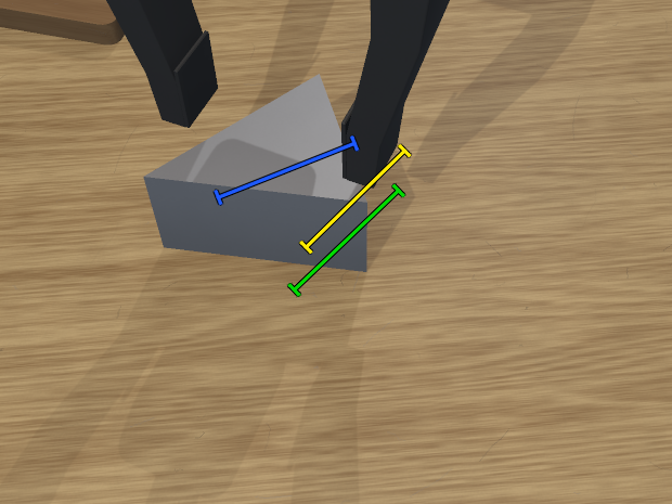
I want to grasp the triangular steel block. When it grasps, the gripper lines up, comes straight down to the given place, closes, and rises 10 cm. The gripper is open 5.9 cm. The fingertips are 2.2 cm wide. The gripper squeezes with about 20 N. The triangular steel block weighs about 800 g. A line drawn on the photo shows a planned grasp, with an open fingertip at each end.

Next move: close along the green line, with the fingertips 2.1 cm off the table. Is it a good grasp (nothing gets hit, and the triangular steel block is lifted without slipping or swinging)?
No.
